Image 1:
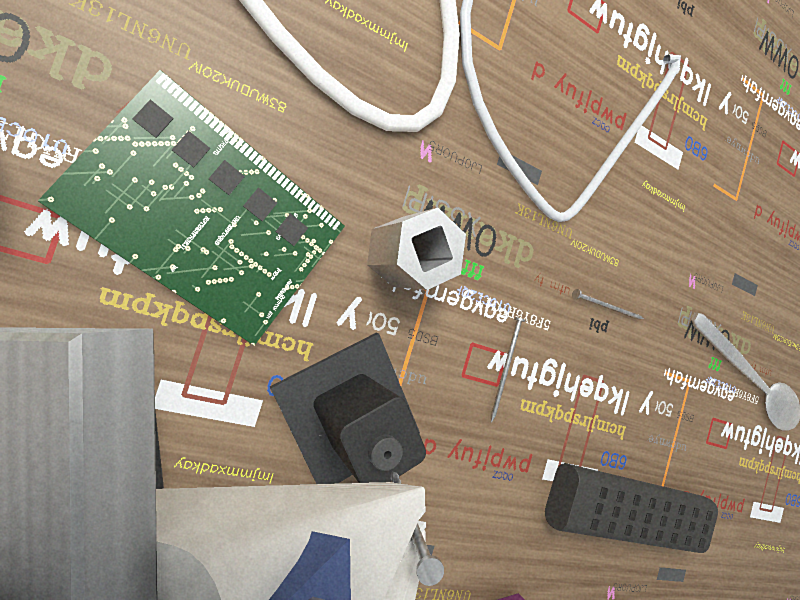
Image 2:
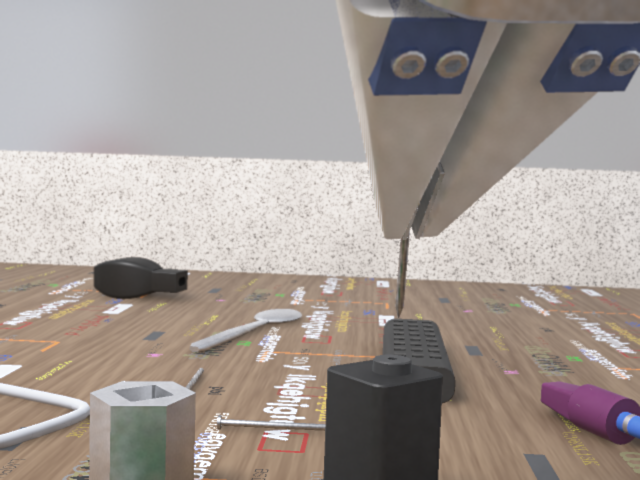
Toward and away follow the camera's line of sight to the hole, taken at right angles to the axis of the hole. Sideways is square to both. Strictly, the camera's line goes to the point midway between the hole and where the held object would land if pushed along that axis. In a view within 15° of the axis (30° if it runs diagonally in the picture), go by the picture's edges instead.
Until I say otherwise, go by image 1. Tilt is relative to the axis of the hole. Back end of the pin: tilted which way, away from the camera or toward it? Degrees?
Toward the camera, 12°
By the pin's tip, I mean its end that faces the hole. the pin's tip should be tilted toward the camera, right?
yes
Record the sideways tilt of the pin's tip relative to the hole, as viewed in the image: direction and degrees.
Right, 8°
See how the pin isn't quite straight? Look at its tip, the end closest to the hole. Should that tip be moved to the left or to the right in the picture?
Left
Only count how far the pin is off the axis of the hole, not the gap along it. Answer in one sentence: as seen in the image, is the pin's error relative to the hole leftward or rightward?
Its error is leftward.
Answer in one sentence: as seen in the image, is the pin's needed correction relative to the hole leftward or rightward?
Its needed correction is rightward.
